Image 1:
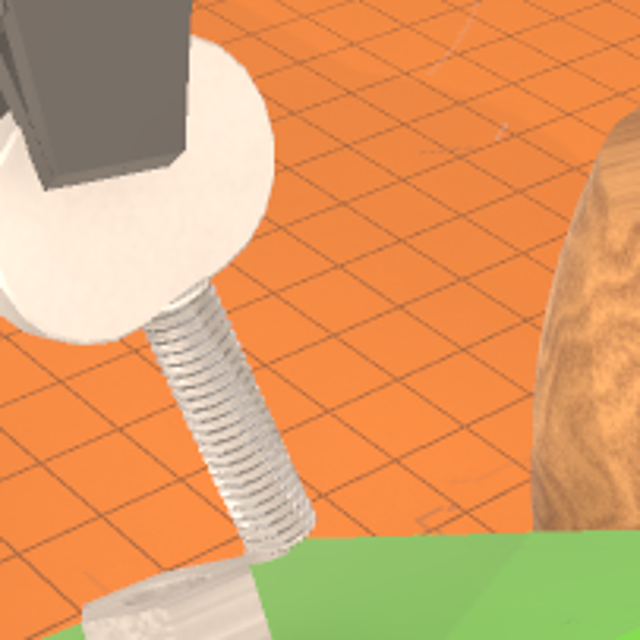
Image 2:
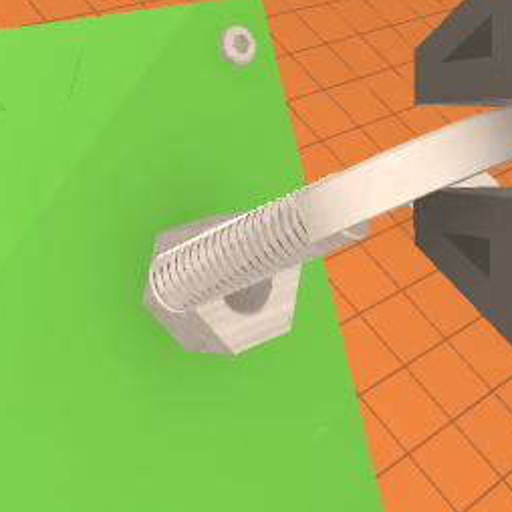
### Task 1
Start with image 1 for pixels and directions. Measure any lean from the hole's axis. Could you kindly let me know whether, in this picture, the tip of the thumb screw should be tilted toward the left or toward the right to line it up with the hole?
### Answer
The tip should be tilted toward the left.
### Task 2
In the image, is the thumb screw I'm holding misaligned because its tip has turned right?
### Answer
Yes
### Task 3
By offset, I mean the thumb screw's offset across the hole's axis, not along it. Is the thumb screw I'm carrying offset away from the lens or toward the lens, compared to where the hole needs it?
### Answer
It's offset away from the lens.
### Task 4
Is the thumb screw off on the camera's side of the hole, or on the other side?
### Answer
the other side
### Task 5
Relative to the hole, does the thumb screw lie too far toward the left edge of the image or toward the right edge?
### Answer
It lies too far toward the right edge.
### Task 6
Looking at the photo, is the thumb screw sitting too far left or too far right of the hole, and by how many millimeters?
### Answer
Too far right, 9.4 mm
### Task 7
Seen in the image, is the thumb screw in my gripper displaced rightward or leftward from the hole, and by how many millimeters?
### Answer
Rightward, 9.4 mm
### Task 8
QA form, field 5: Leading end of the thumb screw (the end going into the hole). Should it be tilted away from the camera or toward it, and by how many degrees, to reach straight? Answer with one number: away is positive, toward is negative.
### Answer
-19.0°
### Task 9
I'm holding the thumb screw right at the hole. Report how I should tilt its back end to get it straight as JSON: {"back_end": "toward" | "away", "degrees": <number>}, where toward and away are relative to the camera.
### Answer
{"back_end": "away", "degrees": 19.0}
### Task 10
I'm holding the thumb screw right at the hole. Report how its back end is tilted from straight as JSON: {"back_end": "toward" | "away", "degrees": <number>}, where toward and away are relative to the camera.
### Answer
{"back_end": "toward", "degrees": 19.0}
